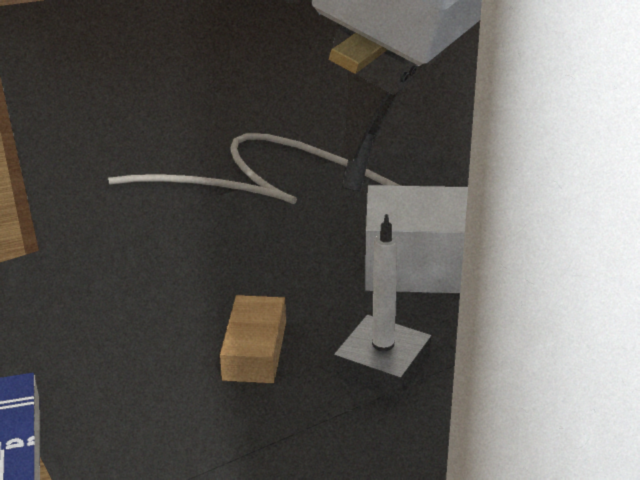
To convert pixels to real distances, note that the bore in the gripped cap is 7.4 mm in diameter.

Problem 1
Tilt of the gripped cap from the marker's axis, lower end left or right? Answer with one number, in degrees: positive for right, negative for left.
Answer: -12.6

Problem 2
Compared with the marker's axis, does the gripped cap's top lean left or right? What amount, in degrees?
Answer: Right, 12.6°

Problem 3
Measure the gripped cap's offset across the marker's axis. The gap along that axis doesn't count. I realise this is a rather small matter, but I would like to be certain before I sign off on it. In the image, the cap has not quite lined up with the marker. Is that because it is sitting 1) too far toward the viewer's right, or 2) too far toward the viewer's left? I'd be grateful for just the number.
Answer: 2

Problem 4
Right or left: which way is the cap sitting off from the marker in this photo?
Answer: left

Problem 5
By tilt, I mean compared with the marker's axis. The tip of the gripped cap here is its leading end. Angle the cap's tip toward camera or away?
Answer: away

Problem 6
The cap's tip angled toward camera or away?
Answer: toward

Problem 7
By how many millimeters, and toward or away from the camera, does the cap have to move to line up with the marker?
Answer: 9 mm toward the camera.

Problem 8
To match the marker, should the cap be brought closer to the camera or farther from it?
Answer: Closer
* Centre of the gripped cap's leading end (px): (351, 189)
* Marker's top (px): (386, 215)
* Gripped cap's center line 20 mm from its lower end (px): (360, 150)
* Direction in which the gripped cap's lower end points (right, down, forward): [-0.23, 0.97, 0.12]
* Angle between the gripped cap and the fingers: 33.4°
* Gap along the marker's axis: 10 mm
